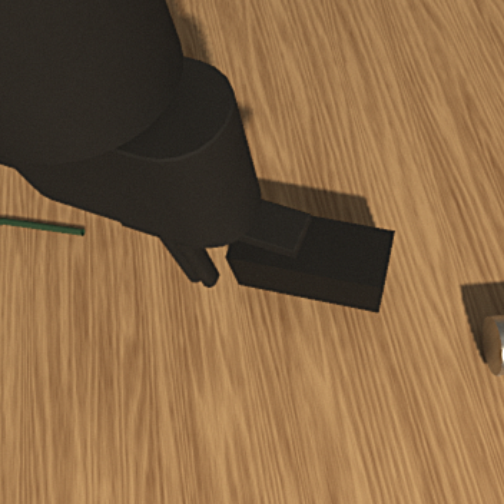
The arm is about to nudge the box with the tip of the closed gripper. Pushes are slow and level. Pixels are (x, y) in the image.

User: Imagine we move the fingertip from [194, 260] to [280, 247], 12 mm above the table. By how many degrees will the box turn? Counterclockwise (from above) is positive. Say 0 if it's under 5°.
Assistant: -11
